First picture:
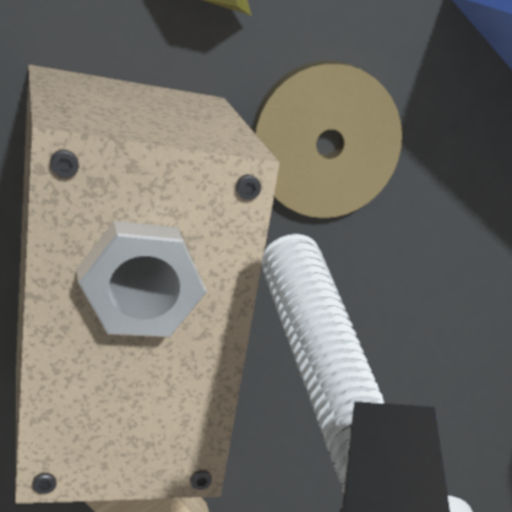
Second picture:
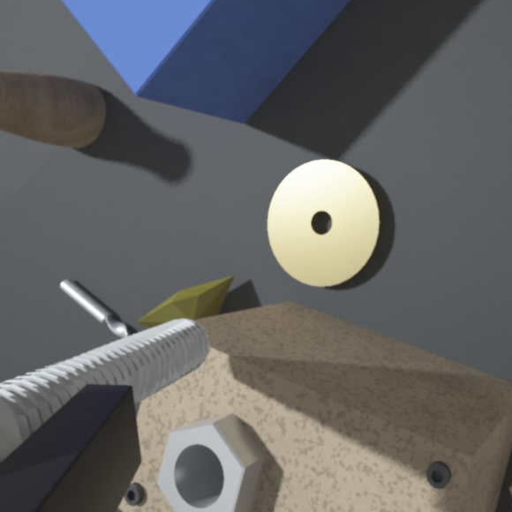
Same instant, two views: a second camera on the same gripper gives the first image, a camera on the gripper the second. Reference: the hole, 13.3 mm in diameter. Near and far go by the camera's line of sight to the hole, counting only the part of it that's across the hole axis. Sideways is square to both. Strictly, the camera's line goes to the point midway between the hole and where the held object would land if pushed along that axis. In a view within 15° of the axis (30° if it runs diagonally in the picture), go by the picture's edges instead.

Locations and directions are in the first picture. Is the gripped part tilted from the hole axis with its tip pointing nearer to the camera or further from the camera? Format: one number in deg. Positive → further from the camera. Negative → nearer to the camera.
-17
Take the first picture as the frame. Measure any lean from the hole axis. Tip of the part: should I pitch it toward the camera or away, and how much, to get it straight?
Away, 17°
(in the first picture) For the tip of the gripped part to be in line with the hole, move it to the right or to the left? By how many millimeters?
Left, 28 mm
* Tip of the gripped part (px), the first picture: [290, 256]
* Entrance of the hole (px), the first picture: [145, 288]
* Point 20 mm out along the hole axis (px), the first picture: [159, 335]
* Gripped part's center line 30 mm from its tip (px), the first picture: [333, 367]
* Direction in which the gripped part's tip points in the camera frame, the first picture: [-0.33, -0.74, 0.59]
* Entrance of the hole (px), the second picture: [198, 476]
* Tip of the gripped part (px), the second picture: [184, 345]
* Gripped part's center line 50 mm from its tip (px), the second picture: [21, 421]
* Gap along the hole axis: 3 mm
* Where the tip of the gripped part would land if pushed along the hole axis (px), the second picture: [193, 342]
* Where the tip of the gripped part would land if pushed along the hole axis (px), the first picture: [286, 251]
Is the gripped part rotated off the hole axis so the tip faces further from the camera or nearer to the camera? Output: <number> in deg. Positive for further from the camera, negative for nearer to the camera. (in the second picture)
+17
